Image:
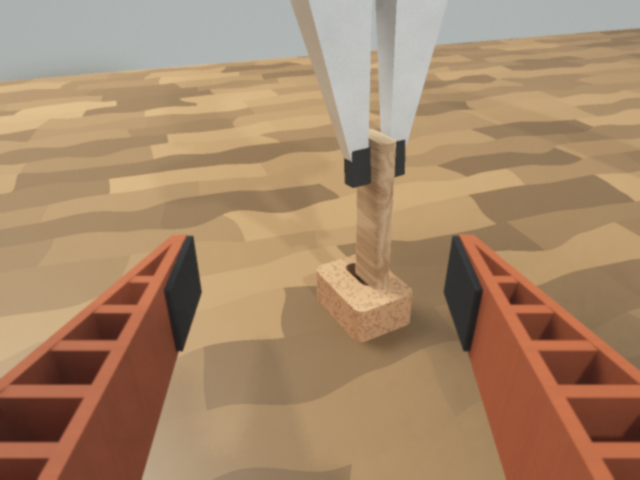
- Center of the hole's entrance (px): (361, 274)
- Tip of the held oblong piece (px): (371, 278)
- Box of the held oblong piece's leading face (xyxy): [355, 267, 388, 290]
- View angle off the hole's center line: 56°
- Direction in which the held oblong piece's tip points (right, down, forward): [0.02, 0.87, 0.50]
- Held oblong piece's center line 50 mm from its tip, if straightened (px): (374, 183)
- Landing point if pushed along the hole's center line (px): (371, 278)
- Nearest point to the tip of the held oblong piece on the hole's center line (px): (361, 273)
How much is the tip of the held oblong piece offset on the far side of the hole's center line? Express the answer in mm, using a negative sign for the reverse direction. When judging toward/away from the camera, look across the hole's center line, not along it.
-3.8
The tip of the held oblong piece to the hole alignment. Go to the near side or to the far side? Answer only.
Far side
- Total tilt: 0°
